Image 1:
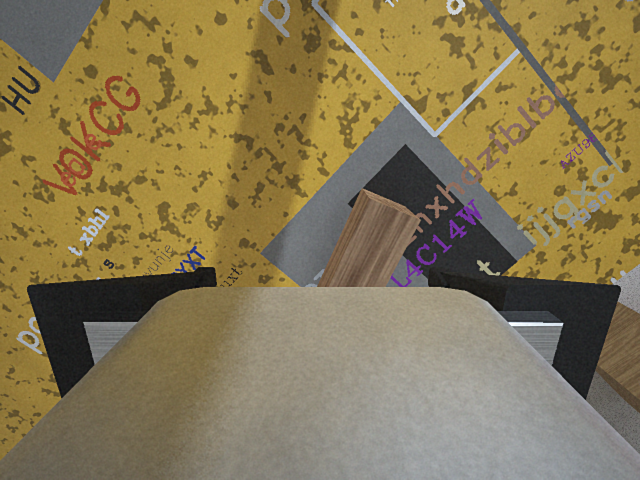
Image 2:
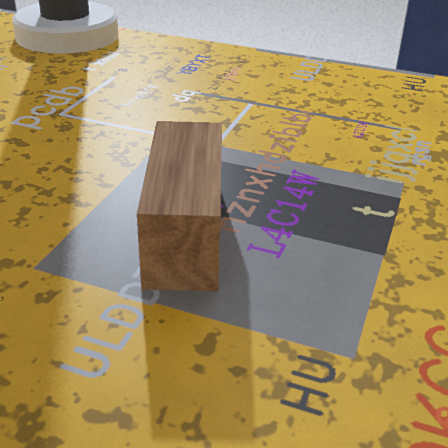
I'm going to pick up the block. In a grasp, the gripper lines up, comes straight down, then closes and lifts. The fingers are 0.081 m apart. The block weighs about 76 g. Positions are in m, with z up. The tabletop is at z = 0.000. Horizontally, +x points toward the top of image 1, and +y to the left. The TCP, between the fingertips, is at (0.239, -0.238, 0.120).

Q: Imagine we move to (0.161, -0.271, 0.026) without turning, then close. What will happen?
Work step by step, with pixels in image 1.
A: Open fingertips: (311, 320) and (421, 320)
Their height above the table: 0.026 m
Way in: clear.
The fingers overlap it by 0.015 m from their tips.
They only catch its edge, so the first finger pushes it aside.
Answer: A finger catches its edge, and pushes it aside.
